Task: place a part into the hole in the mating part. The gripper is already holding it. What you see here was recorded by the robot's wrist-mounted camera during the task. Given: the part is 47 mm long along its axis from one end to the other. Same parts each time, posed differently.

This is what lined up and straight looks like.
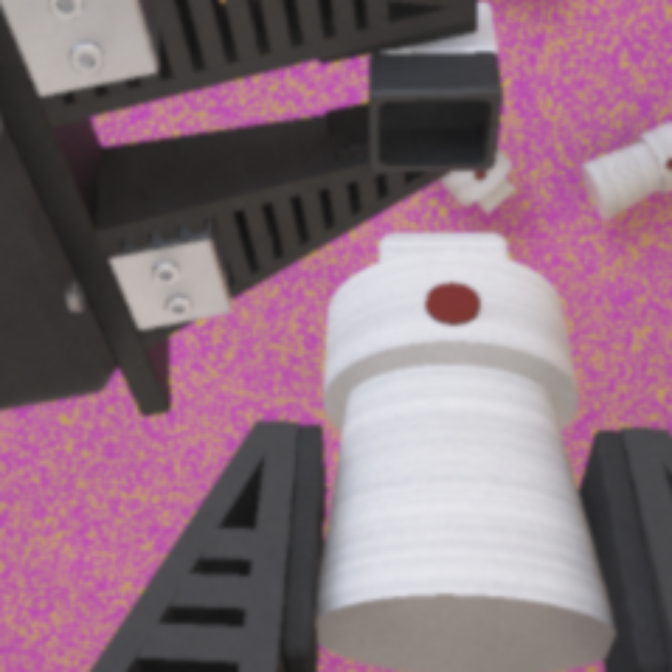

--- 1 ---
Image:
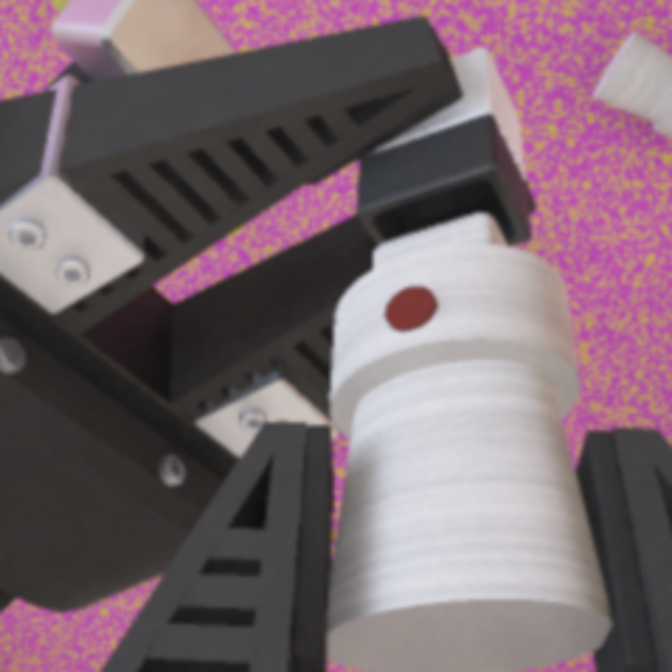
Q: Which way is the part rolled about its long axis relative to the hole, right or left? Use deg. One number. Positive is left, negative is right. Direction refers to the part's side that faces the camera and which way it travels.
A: 0
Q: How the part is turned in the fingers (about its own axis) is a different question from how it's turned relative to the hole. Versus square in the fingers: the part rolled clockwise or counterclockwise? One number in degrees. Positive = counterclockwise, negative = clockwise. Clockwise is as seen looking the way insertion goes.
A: 25
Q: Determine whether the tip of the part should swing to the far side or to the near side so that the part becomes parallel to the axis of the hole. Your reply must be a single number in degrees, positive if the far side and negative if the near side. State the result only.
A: 0
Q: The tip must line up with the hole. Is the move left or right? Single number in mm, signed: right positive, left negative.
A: 0.0
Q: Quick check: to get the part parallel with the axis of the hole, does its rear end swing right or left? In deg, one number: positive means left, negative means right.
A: 0
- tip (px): (445, 256)
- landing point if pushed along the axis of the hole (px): (444, 227)

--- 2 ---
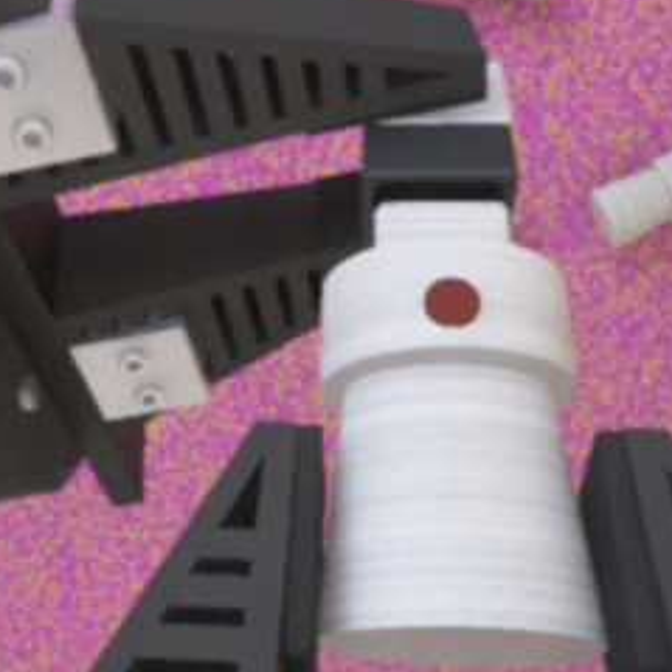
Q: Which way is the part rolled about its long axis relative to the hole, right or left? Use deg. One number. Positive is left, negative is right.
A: 0
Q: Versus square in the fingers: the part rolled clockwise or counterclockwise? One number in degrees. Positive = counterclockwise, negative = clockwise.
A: 0
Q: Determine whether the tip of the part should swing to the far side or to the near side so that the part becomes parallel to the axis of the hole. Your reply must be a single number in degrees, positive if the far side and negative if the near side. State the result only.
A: 12
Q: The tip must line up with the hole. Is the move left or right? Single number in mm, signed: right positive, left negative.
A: -0.2
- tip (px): (438, 229)
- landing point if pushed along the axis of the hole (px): (437, 203)

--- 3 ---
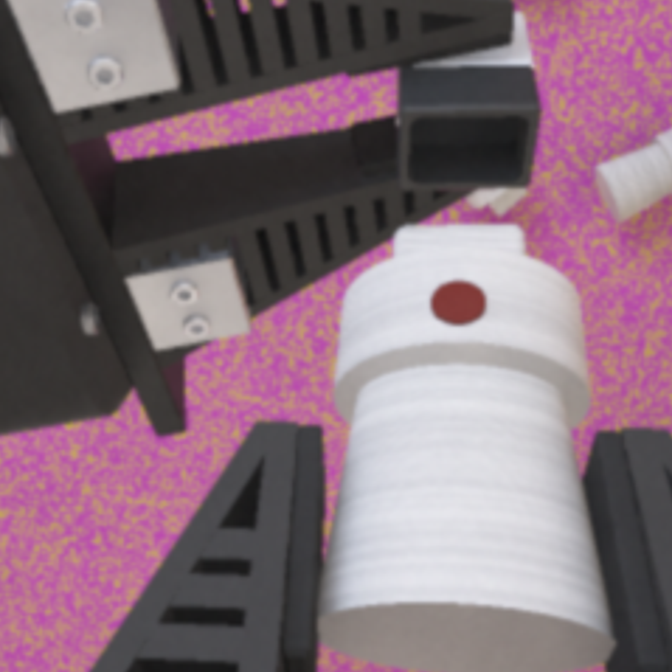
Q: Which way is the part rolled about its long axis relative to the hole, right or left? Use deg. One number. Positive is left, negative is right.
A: 4
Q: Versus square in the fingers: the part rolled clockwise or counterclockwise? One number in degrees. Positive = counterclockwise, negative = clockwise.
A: 4
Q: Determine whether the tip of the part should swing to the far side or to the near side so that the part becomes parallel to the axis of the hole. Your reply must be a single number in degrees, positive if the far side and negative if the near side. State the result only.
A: 2
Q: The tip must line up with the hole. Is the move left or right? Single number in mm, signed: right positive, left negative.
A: 2.1
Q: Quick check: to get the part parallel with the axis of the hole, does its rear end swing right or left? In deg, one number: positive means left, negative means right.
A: -3
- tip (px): (458, 255)
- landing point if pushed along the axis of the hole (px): (451, 151)

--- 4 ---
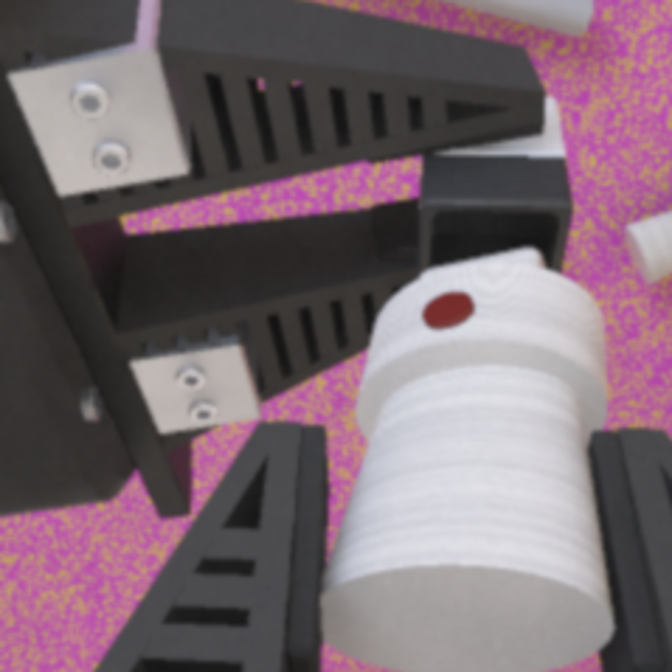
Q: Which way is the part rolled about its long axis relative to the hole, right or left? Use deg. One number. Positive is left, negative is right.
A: 22
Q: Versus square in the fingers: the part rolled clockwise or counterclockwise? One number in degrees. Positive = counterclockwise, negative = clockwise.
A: 21
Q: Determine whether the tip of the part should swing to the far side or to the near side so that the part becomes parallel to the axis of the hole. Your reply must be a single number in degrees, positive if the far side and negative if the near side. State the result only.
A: -6
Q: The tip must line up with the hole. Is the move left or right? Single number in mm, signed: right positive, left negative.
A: 0.7
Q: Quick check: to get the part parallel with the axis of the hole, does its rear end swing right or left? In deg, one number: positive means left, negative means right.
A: -6
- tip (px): (489, 290)
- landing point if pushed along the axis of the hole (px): (487, 256)

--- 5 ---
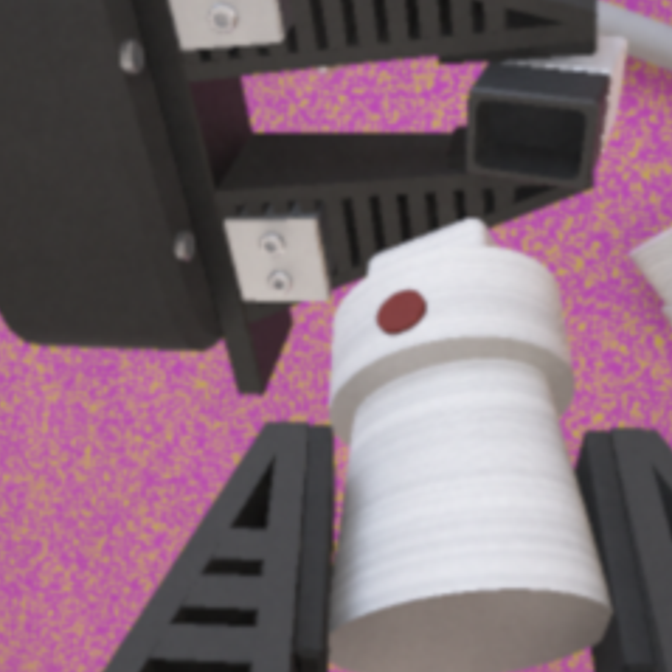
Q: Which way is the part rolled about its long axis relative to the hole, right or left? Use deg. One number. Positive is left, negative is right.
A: 26
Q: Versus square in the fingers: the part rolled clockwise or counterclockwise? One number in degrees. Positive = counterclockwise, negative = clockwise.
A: 28
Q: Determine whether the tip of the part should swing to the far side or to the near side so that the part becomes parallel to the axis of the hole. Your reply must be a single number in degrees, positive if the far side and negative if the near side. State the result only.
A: 2
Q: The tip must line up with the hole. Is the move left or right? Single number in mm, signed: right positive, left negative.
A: 2.3
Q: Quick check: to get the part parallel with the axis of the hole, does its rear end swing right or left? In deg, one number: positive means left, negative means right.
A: 22
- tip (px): (440, 264)
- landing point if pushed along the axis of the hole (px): (506, 144)

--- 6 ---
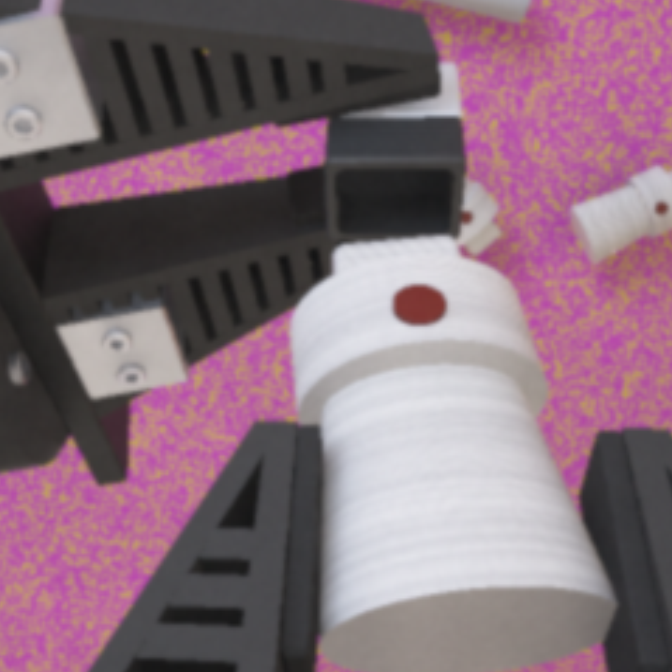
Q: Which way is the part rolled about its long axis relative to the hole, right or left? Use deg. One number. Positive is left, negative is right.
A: 0
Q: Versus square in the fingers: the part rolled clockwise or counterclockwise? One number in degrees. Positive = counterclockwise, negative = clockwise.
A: 0
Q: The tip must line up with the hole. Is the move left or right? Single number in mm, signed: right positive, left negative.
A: 0.1
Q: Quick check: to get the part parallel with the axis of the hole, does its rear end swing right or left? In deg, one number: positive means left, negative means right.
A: 8
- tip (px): (393, 271)
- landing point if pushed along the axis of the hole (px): (393, 201)

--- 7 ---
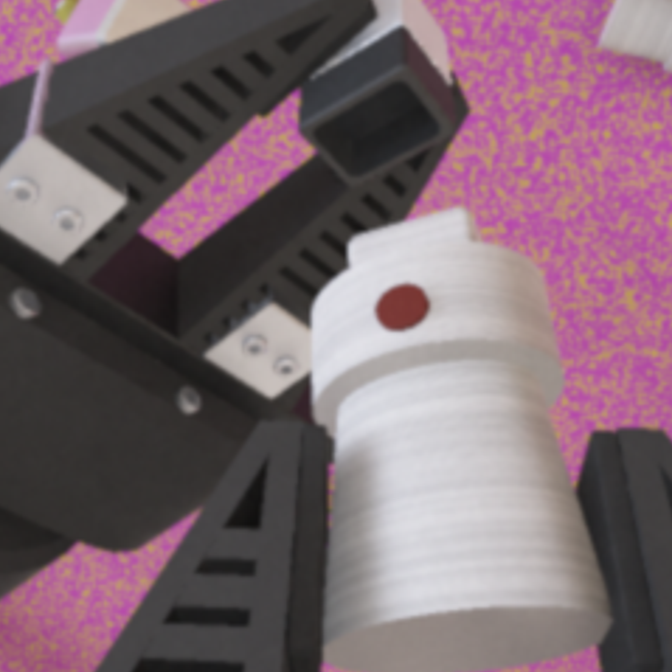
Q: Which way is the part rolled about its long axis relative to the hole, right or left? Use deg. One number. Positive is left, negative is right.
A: -15
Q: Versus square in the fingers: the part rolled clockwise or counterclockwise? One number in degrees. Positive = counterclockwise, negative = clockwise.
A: 19
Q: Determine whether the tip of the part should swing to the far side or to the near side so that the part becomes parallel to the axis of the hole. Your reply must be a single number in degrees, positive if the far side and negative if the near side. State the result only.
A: 3
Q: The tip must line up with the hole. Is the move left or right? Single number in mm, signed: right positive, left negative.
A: -4.7
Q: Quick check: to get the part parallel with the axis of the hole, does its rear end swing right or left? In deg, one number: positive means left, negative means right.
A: 2
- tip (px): (419, 248)
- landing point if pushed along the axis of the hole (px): (410, 117)
